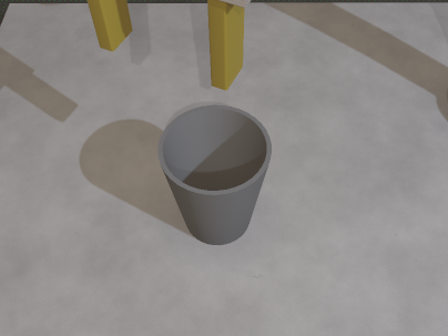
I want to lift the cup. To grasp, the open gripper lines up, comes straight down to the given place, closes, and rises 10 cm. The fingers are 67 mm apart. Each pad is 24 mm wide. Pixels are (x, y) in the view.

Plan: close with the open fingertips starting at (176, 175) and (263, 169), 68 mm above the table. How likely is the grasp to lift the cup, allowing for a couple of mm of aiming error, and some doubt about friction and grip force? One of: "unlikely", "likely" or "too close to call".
unlikely
